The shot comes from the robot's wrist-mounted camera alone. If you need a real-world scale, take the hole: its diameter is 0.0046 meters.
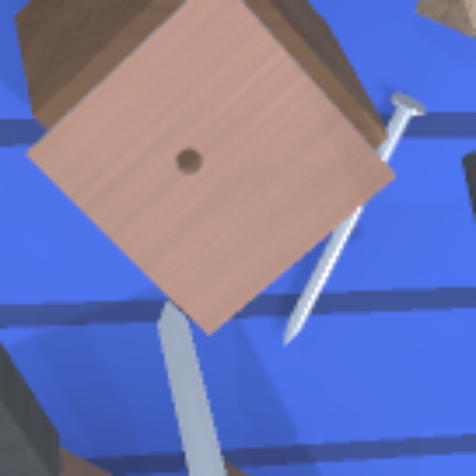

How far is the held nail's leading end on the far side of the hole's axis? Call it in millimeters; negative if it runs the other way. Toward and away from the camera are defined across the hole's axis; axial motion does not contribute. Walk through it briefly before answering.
Leading end at (168, 303), hole at (188, 161)
Gap along the axis ≈ 83.5 mm
Pushed straight in, it lands at (178, 126)
Its miss has a component of 34.5 px to the near side
Scale that way ≈ 5.35 px/mm
Offset = 34.5 / 5.35 = 6.4 mm
So: -6.4
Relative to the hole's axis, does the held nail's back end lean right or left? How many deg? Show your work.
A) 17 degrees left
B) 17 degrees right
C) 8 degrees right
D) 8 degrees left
Leading end at (168, 303)
30 mm back along its center line: (195, 422)
If it were straight, that would be at (162, 402)
The difference has a component of 34.0 px right
At about 8.51 px/mm, that's 34.0 / 8.51 = 4.0 mm
Its back end leans asin(4.0 / 30) = 8° that way, so its leading end points left
So: C
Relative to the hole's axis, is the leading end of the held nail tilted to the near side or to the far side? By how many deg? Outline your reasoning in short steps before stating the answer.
Leading end at (168, 303)
30 mm back along its center line: (195, 422)
If it were straight, that would be at (162, 402)
The difference has a component of 19.9 px to the far side
At about 7.6 px/mm, that's 19.9 / 7.6 = 2.6 mm
Its back end leans asin(2.6 / 30) = 5° that way, so its leading end points to the near side
So: 5 degrees to the near side
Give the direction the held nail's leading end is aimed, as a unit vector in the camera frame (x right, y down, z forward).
[-0.17, -0.56, 0.81]
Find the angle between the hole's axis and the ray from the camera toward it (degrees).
17
